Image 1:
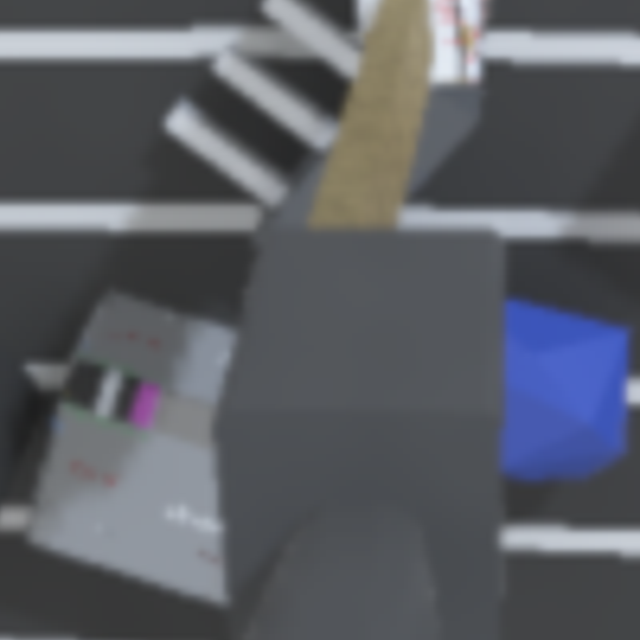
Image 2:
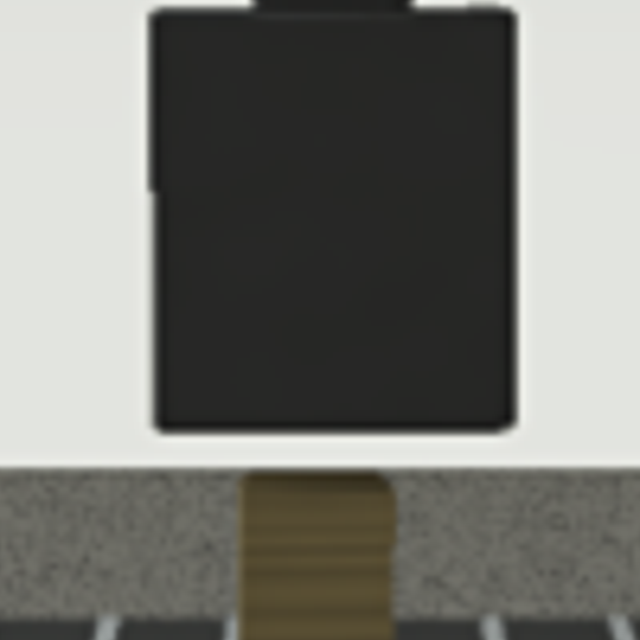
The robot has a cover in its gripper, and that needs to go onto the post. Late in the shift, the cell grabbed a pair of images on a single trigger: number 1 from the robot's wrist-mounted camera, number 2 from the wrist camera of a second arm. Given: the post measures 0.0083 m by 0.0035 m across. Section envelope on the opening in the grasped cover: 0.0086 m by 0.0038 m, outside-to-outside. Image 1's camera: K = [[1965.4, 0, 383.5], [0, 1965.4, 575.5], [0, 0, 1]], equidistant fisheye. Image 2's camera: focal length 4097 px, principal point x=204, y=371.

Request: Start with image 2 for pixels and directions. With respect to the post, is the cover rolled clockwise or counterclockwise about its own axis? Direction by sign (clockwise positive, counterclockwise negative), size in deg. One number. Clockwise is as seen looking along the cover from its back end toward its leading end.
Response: 5

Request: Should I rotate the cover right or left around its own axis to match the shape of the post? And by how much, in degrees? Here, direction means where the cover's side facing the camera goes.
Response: Right, 5 degrees

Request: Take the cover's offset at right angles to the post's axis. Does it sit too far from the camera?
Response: Yes.

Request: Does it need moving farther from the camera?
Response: No.
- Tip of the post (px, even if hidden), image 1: x=325, y=334
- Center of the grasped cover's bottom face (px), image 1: x=386, y=366
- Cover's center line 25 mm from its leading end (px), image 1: x=356, y=602
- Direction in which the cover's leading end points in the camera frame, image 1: [0.06, -0.57, 0.82]
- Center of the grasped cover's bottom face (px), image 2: x=333, y=416
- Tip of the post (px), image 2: x=315, y=470
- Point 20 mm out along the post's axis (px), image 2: x=315, y=97
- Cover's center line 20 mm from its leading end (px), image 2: x=332, y=48
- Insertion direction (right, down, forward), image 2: [0.00, 0.99, 0.16]
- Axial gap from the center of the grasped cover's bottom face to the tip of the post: 0.0022 m
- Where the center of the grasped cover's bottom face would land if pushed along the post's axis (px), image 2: x=333, y=456
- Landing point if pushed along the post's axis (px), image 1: x=390, y=349
